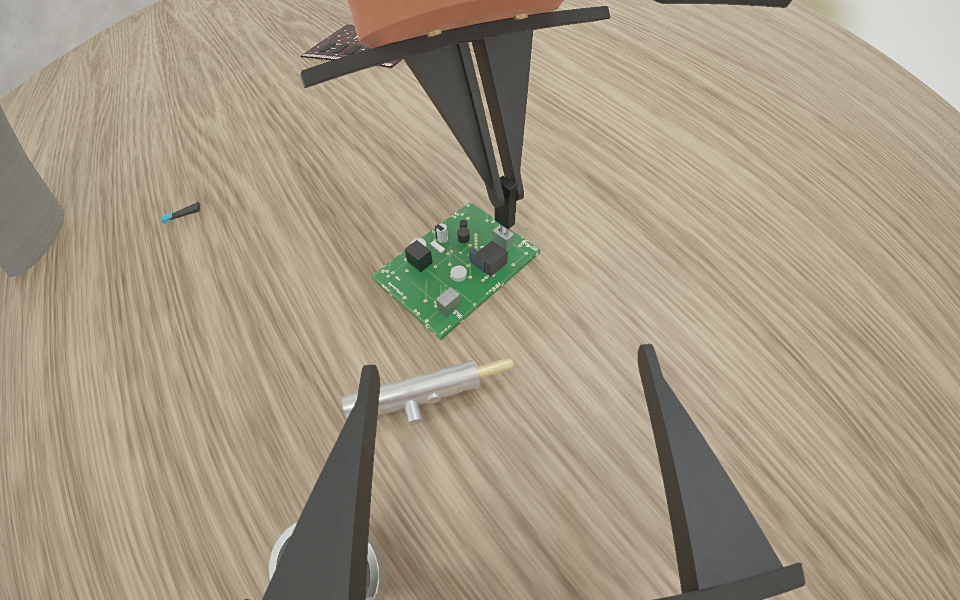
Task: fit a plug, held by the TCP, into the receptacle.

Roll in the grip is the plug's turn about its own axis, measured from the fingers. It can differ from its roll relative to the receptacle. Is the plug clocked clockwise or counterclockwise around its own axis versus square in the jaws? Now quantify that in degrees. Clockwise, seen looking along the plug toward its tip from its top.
Can't tell exactly from this view: somewhere between 10 degrees counterclockwise and 40 degrees counterclockwise. I'd look again from closer, or from another side.

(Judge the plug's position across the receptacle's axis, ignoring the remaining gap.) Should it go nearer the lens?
No

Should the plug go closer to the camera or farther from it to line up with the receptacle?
Farther

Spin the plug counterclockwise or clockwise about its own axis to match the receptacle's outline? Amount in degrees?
Hard to tell from this view: somewhere between 13 degrees clockwise and 16 degrees counterclockwise. A closer look or another angle would help.
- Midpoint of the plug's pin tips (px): [504, 232]
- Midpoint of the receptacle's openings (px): [503, 231]
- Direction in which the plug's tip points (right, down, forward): [0.01, 0.56, 0.83]
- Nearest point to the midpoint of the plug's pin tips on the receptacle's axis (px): [503, 230]
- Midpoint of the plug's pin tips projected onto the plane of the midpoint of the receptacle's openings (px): [504, 233]
